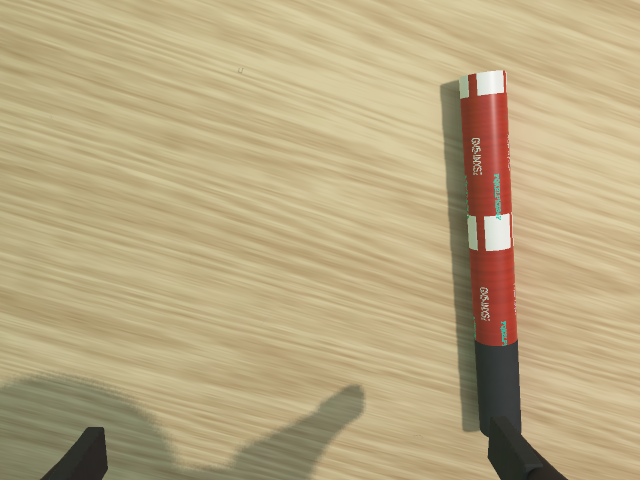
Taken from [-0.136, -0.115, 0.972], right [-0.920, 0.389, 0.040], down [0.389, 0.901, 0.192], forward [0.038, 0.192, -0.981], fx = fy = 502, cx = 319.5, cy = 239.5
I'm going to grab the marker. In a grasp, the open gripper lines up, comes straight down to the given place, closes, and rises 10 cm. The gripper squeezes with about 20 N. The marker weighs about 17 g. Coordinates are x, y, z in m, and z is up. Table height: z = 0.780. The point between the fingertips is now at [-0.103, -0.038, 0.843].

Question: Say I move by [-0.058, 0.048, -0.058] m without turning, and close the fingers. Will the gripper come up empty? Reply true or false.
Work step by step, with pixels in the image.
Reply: Open fingertips: [345, 407] and [605, 401]
Their height above the table: 0.006 m
Way in: clear.
The fingers overlap it by 0.011 m from their tips.
Width at the pads: 0.016 m
Once gripped, the pads press on it head-on.
Weight: about 17 g
Center of mass: [491, 265], 0.060 m horizontally from the middle of where it's gripped
The pads can hold that.
Answer: false

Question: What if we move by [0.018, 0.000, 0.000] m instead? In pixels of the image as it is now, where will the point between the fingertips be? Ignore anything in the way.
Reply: [241, 466]
